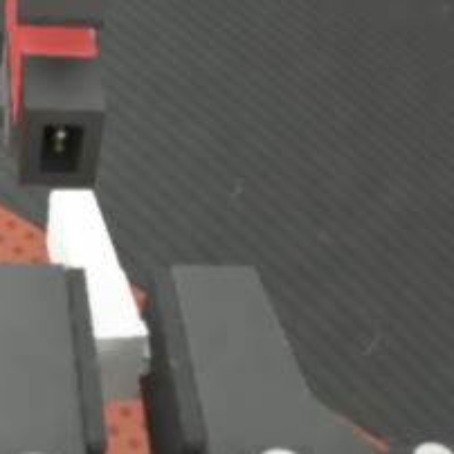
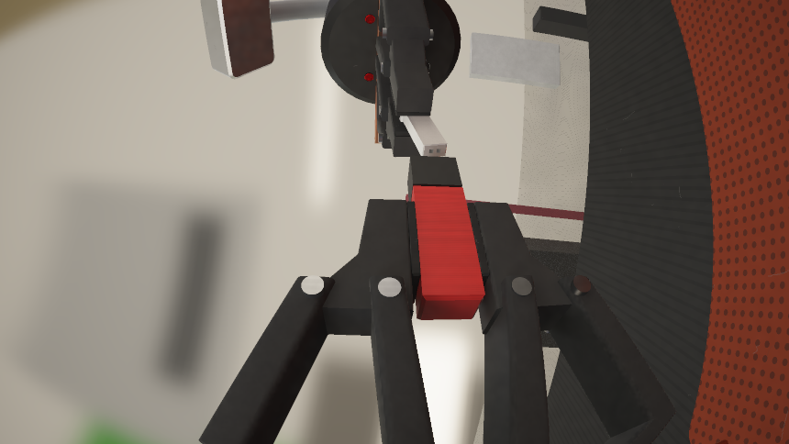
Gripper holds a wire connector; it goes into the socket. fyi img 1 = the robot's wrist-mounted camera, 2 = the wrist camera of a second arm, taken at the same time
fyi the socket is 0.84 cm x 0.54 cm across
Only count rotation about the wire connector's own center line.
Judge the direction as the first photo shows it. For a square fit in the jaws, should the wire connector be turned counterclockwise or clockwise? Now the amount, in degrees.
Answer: 0°
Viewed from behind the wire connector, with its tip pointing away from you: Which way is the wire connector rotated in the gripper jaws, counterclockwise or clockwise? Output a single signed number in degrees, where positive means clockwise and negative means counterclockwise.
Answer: 0
